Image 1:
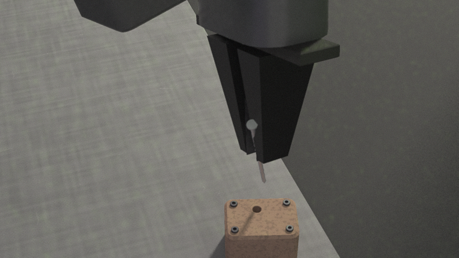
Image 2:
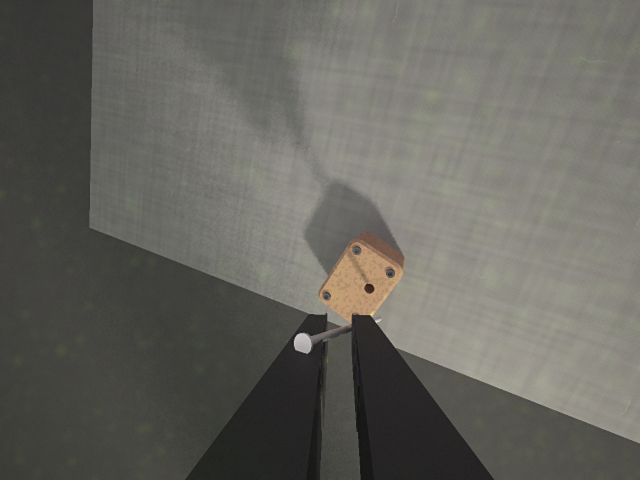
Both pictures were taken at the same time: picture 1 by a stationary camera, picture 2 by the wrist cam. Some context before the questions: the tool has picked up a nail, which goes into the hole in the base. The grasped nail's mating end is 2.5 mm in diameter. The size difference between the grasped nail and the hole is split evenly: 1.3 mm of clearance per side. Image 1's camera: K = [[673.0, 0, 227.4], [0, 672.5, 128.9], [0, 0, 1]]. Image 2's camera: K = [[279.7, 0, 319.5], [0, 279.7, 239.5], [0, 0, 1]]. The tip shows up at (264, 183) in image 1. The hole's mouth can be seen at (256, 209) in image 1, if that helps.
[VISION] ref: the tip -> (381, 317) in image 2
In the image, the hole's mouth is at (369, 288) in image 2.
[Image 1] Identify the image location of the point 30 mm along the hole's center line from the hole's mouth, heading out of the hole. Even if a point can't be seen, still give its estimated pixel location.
(257, 171)
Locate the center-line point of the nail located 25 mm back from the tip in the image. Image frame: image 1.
(260, 163)
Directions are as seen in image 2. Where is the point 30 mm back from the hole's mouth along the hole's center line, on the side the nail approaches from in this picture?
(357, 313)
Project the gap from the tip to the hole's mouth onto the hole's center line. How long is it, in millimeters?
9.1 mm
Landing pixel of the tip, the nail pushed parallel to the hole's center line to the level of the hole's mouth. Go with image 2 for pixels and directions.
(383, 309)
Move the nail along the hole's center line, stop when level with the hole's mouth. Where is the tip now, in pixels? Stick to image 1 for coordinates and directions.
(264, 194)
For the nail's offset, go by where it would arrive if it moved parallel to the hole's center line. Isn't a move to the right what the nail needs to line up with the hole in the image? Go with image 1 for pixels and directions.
No
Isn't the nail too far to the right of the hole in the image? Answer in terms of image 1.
Yes
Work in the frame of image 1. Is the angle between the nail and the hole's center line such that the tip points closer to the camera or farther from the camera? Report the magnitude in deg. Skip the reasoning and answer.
19.7° farther
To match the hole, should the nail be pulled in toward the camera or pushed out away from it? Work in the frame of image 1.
Pulled in
